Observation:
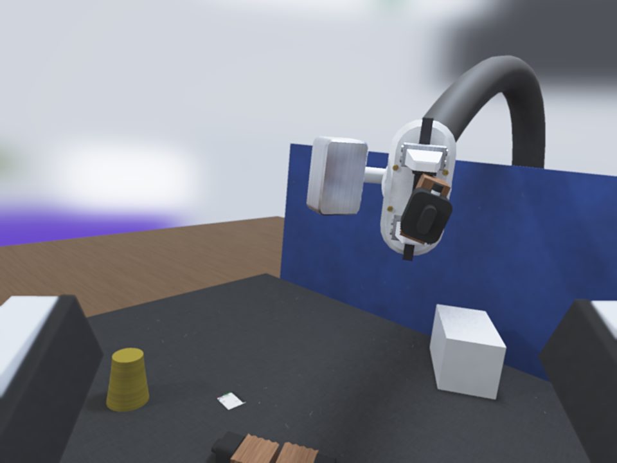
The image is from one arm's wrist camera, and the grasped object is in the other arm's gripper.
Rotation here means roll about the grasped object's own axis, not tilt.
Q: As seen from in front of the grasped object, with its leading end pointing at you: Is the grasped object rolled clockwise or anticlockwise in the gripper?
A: clockwise
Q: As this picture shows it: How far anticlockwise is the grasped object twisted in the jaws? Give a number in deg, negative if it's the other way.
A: -15
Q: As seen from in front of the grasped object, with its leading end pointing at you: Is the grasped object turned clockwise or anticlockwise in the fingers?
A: clockwise
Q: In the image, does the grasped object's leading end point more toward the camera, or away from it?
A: toward
